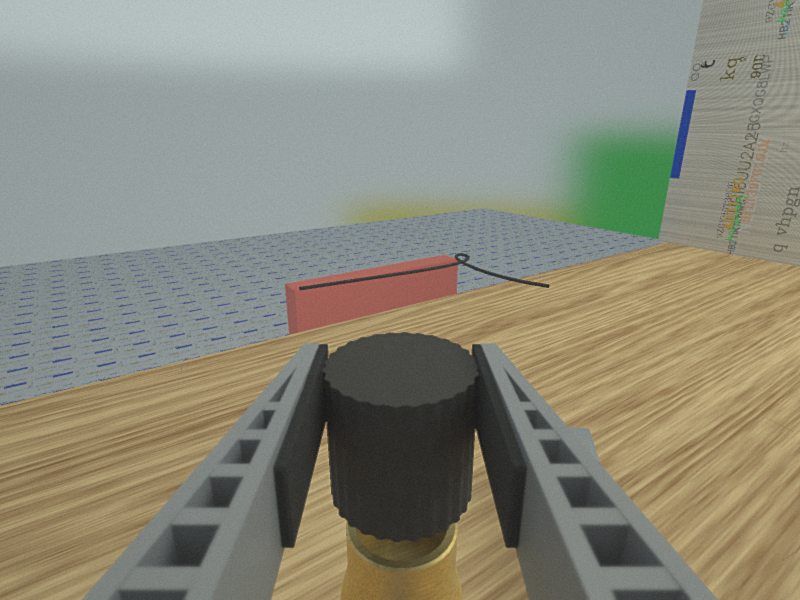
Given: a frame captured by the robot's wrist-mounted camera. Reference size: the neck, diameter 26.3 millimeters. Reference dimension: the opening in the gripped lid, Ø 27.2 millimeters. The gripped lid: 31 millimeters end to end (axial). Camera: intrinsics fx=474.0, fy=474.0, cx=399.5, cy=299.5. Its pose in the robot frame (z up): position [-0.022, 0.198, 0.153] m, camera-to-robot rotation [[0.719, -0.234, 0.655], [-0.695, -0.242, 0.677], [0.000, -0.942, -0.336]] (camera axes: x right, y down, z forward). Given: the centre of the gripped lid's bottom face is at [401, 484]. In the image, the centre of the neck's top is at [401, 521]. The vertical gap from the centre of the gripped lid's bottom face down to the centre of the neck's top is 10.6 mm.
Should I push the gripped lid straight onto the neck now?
Yes. It's lined up and straight, so guide it straight on.

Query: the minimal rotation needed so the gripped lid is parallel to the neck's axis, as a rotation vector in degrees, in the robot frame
[0, 1, 0]

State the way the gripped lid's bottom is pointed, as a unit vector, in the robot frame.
[0.01, 0.00, -1.00]

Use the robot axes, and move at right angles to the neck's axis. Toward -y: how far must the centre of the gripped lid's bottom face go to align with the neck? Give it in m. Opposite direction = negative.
0.000
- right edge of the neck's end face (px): [455, 522]
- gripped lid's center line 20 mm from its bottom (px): [401, 409]
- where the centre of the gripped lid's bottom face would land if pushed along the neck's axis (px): [401, 521]
